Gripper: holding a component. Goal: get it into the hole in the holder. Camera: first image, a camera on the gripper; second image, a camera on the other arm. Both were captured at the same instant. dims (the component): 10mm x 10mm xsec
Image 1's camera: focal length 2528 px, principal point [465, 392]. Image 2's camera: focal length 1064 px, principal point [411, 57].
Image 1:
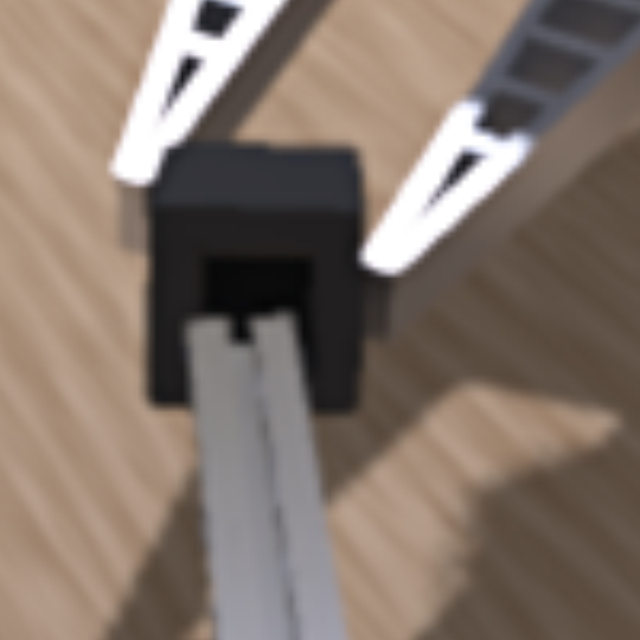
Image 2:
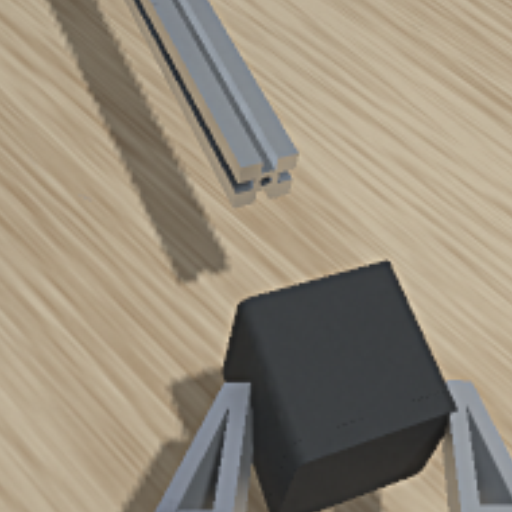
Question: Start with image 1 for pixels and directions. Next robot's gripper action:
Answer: Swing the component's rear end 4 degrees to the left and 5 degrees nearer to the camera, pivoting on its tip. Turn it 3 degrees clockwise, as seen from its rear end. Shift the component 1 mm to the right and 3 mm further from the camera. Then slide it straight in.
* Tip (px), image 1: [240, 365]
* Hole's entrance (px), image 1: [255, 311]
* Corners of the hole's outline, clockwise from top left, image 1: [201, 257], [313, 261], [309, 364], [199, 361]
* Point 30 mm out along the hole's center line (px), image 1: [253, 419]
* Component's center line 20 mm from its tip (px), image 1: [253, 463]
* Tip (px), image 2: [266, 181]
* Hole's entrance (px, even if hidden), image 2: [304, 318]
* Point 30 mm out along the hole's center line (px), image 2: [242, 160]
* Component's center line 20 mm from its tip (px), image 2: [218, 96]
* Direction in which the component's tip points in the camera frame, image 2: [0.48, 0.66, -0.57]
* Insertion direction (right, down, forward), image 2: [0.40, 0.74, -0.54]
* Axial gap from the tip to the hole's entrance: 23 mm
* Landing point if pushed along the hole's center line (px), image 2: [316, 306]
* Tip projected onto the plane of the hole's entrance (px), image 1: [243, 285]
